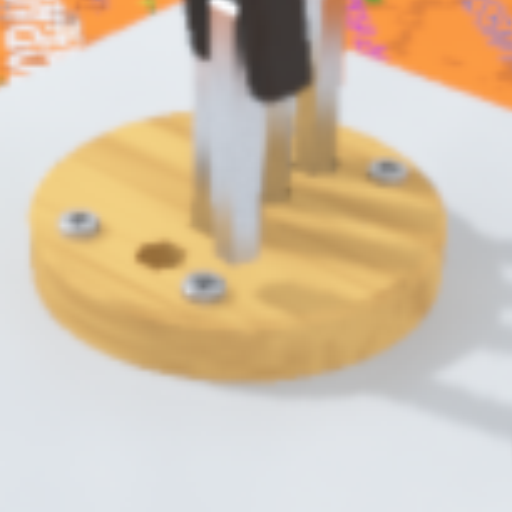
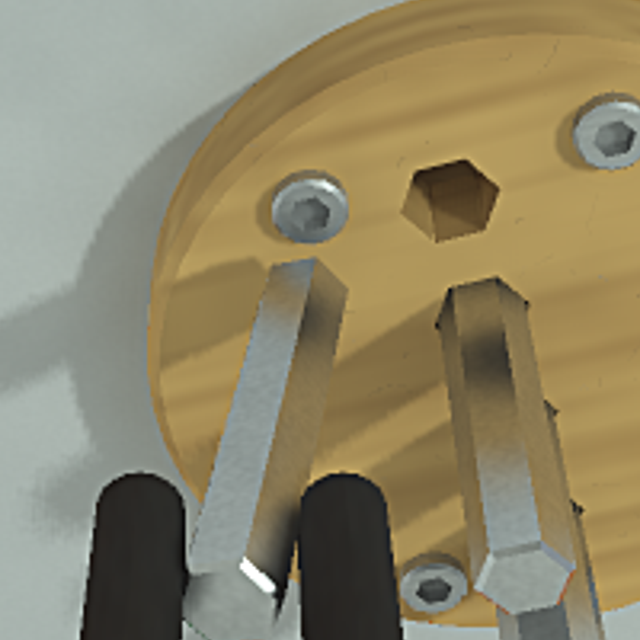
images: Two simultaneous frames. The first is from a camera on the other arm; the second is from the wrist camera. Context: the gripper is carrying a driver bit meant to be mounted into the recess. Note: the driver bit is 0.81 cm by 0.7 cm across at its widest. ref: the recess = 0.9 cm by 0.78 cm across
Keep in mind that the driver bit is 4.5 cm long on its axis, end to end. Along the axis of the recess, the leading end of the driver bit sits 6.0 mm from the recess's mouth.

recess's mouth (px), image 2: (450, 201)
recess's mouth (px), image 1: (161, 255)
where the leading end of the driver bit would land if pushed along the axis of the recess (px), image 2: (302, 255)
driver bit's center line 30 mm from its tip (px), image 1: (239, 88)

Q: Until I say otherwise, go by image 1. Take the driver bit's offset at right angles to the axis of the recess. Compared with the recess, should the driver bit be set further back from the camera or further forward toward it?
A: Further back
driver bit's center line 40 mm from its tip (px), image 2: (239, 560)
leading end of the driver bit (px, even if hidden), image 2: (304, 293)
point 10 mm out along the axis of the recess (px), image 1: (161, 200)
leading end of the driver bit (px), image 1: (237, 250)
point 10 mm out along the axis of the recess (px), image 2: (459, 264)

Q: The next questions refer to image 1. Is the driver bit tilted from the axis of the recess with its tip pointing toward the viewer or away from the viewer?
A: away

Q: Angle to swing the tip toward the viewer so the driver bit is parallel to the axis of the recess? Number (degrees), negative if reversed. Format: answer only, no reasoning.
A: +10
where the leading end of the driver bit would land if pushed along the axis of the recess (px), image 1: (236, 284)
